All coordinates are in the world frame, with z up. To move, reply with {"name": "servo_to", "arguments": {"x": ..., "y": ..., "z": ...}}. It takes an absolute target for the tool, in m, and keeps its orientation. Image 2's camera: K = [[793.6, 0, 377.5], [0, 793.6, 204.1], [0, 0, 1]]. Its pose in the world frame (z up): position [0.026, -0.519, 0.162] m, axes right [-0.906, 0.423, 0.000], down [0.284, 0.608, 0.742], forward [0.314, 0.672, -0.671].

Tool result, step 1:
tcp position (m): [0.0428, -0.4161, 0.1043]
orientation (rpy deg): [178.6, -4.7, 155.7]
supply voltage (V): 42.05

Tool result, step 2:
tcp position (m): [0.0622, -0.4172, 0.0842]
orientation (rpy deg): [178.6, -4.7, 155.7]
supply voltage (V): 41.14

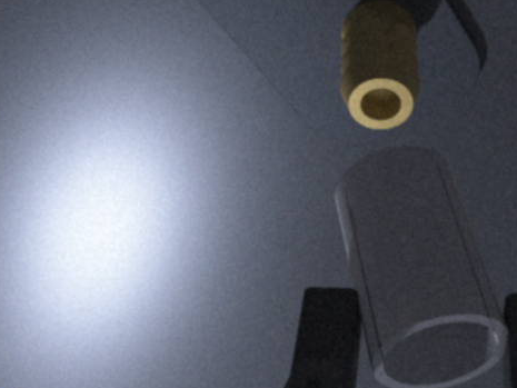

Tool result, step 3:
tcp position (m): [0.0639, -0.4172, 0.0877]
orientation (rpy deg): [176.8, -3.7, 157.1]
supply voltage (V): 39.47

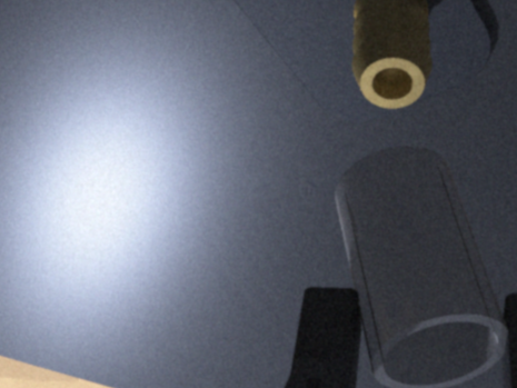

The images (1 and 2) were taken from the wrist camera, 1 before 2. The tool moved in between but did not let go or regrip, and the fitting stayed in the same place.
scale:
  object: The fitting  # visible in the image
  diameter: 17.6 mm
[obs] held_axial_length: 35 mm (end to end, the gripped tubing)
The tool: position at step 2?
[0.0622, -0.4172, 0.0842]
